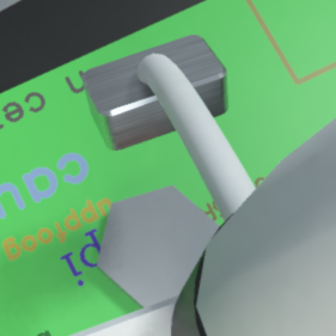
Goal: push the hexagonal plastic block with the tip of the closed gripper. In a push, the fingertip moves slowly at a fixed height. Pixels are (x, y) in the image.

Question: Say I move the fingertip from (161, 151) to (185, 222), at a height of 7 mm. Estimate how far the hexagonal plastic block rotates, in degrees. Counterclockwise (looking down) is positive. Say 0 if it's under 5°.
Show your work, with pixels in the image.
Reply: In the image, it goes mostly down.
The center of mass is at (158, 248).
The push's line passes right of the center of mass.
Pushing down, right of the center of mass, turns it clockwise.
Answer: -16
